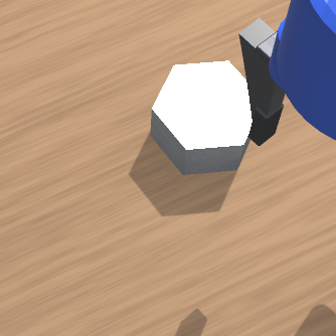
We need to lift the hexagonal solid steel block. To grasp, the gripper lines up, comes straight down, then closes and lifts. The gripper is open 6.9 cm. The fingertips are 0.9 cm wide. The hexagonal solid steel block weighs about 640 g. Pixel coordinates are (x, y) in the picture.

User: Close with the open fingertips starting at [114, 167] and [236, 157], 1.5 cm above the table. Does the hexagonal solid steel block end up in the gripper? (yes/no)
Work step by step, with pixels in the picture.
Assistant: Way in: a finger hits the hexagonal solid steel block at [239, 135].
Answer: no
